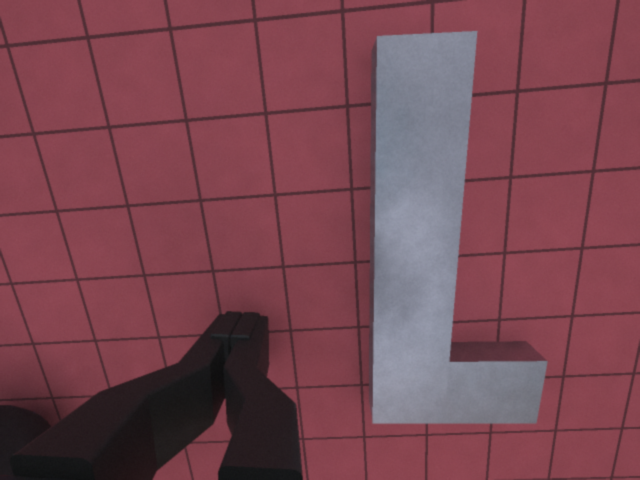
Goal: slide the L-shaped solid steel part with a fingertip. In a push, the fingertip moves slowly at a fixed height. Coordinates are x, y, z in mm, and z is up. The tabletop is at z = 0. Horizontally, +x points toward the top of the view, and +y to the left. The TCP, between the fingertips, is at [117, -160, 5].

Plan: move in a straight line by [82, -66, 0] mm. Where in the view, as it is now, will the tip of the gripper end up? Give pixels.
[447, 102]

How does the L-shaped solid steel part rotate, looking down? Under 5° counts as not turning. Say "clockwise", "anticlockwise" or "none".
clockwise

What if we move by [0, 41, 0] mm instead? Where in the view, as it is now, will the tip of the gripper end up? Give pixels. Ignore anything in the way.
[136, 338]

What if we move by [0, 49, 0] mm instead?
[114, 338]

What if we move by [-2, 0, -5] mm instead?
[247, 337]
